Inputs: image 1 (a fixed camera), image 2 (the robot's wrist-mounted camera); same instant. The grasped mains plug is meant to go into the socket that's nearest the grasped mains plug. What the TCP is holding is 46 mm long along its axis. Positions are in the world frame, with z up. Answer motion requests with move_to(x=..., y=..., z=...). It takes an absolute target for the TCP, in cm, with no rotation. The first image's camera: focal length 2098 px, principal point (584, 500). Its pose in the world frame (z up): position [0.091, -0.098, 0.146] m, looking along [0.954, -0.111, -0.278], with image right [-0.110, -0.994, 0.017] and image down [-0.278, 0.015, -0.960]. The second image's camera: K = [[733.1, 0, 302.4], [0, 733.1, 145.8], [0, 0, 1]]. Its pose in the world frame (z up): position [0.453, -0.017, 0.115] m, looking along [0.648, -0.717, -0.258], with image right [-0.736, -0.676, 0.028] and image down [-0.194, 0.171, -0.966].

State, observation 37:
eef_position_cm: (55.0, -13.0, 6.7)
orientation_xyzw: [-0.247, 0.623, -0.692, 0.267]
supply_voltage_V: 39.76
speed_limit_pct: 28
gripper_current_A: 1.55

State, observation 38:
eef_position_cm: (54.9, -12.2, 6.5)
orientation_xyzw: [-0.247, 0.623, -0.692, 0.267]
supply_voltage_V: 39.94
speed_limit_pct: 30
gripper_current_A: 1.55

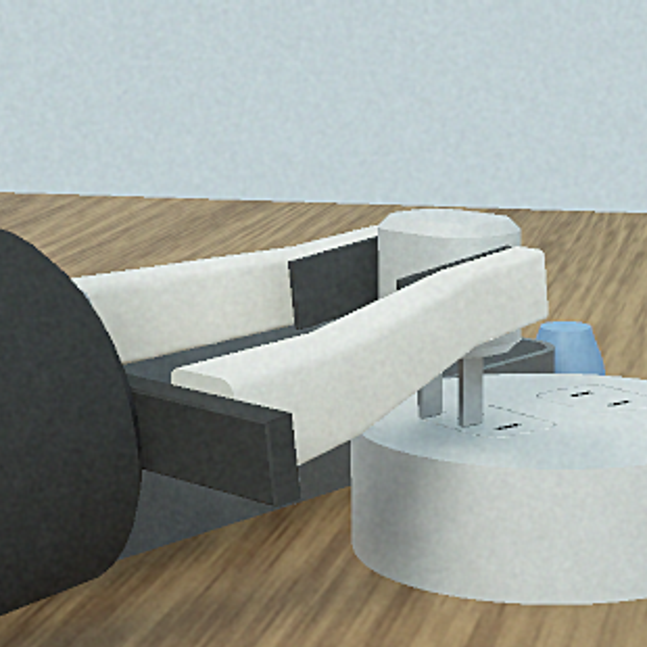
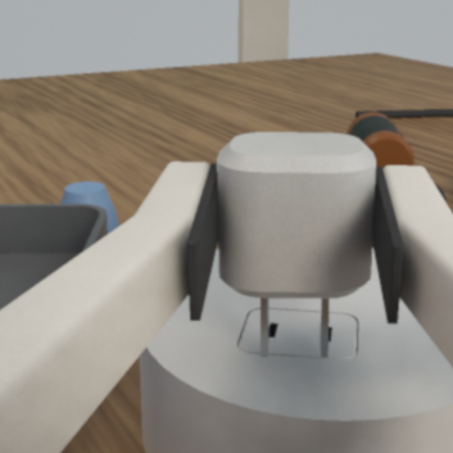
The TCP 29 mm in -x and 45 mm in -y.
move_to(x=52.0, y=-16.7, z=6.5)
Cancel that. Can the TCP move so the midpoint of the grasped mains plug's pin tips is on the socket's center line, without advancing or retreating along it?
move_to(x=55.6, y=-13.1, z=6.5)
